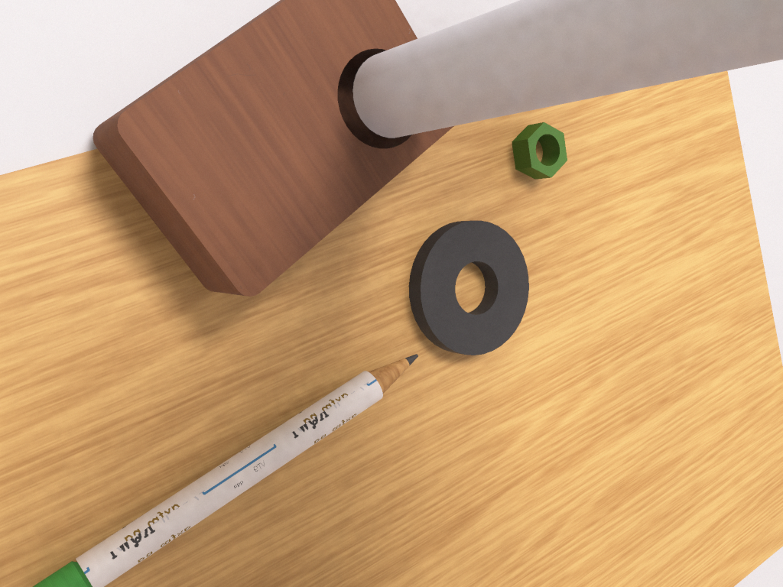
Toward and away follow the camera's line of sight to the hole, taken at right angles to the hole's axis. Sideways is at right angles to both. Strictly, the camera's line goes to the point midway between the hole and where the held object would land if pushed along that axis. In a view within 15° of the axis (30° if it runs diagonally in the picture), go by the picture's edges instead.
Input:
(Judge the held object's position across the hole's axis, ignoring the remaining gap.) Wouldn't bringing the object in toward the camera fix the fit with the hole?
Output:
Yes
